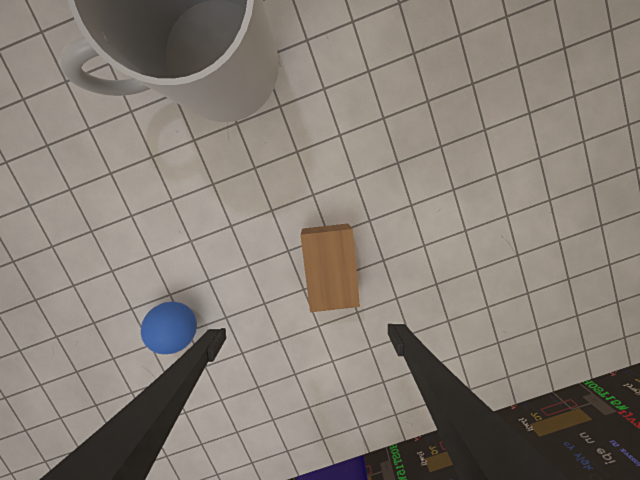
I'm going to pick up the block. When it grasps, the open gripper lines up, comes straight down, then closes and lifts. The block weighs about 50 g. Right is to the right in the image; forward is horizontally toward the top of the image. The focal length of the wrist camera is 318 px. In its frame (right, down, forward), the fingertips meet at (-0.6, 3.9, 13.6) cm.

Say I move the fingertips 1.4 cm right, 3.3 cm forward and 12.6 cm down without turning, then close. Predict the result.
The fingers miss it, and close on air.
